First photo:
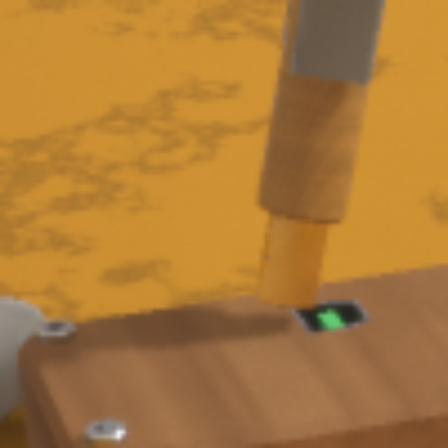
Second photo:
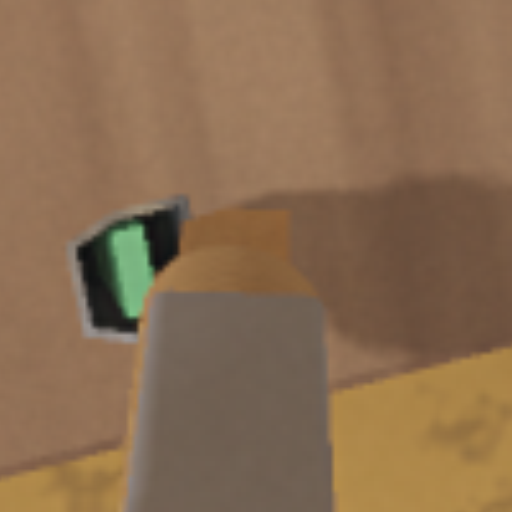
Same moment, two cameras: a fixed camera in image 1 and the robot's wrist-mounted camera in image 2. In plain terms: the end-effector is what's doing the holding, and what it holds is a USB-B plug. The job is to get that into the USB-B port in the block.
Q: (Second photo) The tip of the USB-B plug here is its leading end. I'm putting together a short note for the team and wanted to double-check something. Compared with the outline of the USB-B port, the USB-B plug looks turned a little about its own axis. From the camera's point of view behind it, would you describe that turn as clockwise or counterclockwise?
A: Clockwise

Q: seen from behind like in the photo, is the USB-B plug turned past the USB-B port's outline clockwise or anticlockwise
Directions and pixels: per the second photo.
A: clockwise

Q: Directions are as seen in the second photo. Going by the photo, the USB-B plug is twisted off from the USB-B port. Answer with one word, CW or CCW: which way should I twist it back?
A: CCW

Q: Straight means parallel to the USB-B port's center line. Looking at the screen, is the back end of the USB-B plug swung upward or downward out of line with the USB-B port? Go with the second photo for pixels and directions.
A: downward

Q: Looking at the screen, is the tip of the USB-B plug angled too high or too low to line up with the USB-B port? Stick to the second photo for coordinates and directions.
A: Too high

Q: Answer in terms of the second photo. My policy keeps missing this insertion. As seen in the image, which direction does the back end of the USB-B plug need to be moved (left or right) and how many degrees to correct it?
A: Right, 13.8 degrees

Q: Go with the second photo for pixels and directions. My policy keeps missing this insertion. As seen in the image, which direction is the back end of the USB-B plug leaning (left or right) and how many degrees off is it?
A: Left, 13.8 degrees

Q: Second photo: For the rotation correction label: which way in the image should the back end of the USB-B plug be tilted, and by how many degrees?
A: Right, 13.8°

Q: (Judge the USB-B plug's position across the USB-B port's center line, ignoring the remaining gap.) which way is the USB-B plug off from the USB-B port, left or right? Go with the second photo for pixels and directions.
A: right

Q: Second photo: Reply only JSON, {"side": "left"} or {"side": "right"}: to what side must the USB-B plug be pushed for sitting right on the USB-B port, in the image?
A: {"side": "left"}

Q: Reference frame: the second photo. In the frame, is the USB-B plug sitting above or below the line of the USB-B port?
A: Above

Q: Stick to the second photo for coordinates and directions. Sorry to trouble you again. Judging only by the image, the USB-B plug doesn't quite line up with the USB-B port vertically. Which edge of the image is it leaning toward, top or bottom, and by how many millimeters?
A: Top, 1.6 mm
